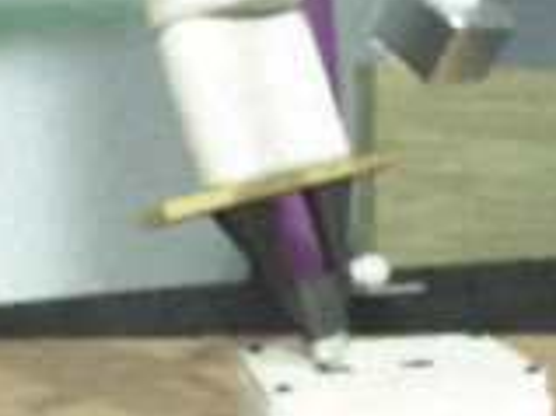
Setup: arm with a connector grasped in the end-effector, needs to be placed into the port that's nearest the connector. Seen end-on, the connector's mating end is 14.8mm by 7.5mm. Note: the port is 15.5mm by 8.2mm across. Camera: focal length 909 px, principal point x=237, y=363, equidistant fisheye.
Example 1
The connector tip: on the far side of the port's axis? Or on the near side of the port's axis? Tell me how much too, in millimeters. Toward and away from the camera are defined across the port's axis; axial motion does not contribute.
Unclear from this view: somewhere between 8 mm to the near side and 12 mm to the far side. I'd look again from closer, or from another side.

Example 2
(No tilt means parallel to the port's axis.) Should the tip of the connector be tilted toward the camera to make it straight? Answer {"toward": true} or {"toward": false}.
{"toward": false}

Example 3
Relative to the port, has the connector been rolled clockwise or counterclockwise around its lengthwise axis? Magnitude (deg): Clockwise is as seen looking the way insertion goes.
Unclear from this view: probably between 16.0° counterclockwise and 58.0° counterclockwise. A closer look or another angle would help.

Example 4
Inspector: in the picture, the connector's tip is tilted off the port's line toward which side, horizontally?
Right
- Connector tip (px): x=333, y=356
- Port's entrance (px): x=334, y=369
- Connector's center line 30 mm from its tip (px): x=310, y=280
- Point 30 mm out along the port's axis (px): x=334, y=290
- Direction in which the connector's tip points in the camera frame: [0.29, 0.95, 0.11]
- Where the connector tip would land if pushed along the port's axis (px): x=333, y=366
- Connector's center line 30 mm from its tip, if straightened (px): x=333, y=278
